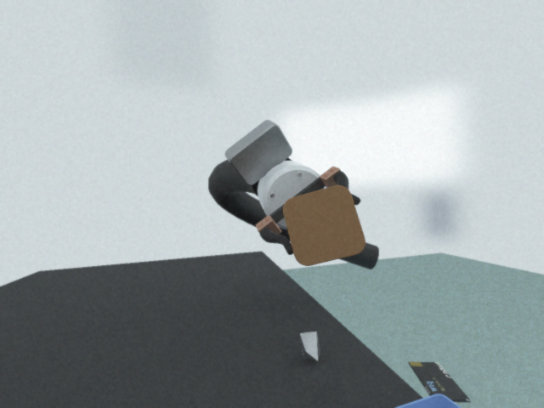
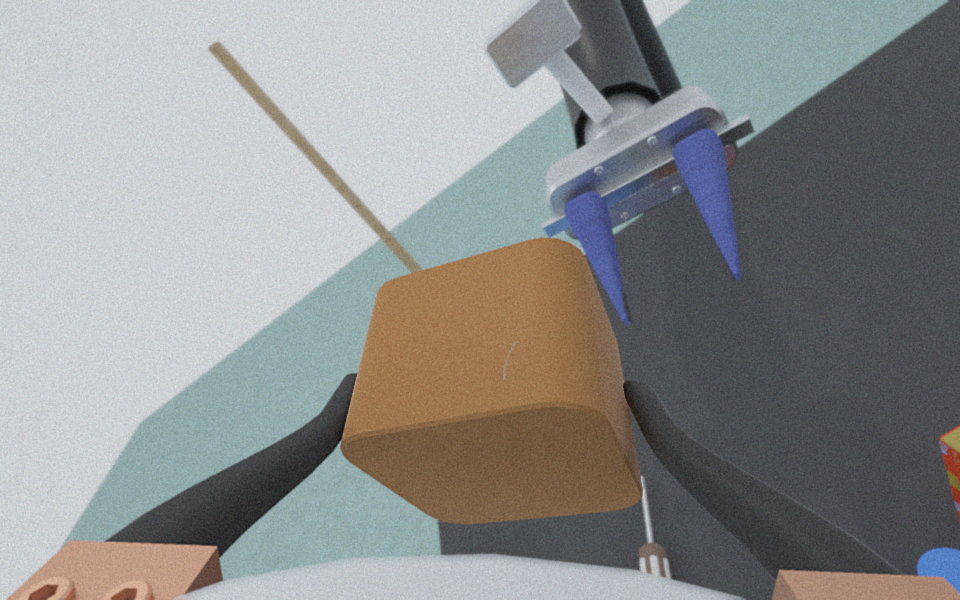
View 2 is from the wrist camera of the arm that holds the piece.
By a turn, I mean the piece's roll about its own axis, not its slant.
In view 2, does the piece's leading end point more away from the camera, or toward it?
Away
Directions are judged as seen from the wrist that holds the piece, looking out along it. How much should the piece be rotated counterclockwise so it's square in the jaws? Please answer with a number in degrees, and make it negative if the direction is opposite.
-23
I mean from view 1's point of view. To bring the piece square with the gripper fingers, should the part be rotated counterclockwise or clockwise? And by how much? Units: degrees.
Counterclockwise, 23°
